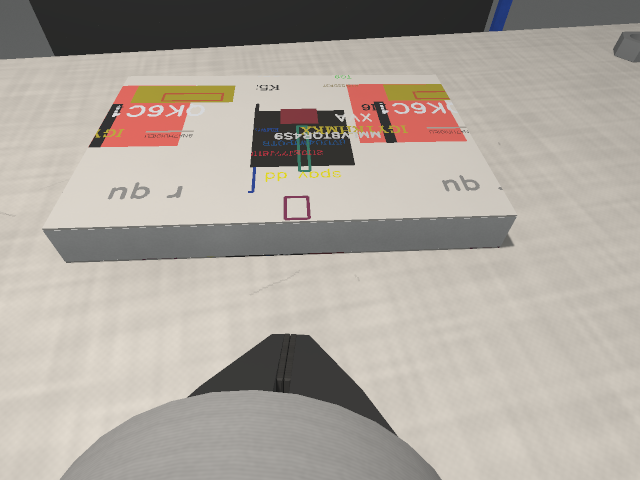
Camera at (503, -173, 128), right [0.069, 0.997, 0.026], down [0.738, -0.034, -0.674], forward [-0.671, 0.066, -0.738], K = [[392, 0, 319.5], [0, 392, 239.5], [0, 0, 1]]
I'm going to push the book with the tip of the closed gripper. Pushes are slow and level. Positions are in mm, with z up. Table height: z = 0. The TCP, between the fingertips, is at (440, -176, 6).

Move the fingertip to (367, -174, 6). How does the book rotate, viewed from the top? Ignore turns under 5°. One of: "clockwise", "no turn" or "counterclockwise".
no turn

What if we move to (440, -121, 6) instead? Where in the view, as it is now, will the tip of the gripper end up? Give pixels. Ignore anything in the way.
(448, 339)
